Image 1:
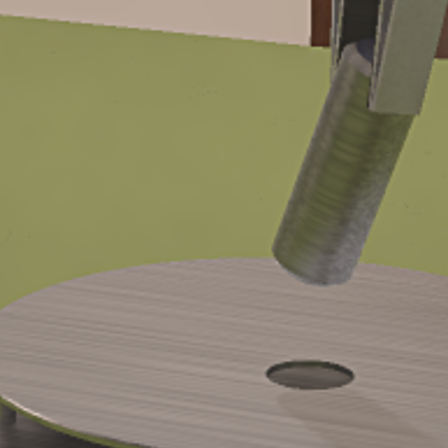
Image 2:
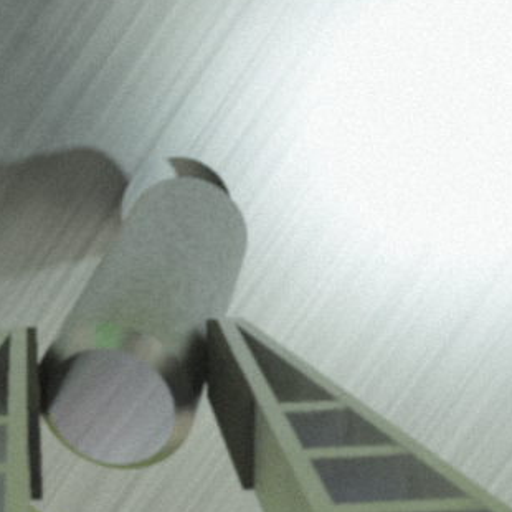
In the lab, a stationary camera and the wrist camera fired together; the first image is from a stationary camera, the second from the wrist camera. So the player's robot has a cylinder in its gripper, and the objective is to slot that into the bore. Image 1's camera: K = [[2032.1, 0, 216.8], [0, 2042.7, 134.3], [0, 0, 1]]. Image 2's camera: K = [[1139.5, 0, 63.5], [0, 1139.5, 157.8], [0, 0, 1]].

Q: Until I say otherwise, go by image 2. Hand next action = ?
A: Swing the cylinder's back end 17.3° right and 12.6° up in the image, pivoting on its leading end. Shift the cylinder 1.5 mm right and 1.2 mm down in the image. Then slide it straight in.
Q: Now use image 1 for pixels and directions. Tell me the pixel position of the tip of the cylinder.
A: x=309, y=267
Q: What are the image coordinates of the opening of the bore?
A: x=310, y=374
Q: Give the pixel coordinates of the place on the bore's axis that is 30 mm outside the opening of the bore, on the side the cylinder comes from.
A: x=313, y=244
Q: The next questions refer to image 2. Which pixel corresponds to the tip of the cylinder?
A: x=188, y=230
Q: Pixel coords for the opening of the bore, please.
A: x=177, y=212
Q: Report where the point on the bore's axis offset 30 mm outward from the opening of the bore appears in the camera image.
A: x=203, y=243
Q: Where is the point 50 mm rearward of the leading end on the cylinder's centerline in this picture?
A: x=115, y=393
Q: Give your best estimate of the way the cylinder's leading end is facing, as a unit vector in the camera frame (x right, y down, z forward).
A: [0.27, -0.32, 0.91]
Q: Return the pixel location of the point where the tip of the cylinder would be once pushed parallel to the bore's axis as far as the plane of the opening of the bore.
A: x=168, y=205
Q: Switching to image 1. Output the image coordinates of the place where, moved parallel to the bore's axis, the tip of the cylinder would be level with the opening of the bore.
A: x=306, y=377
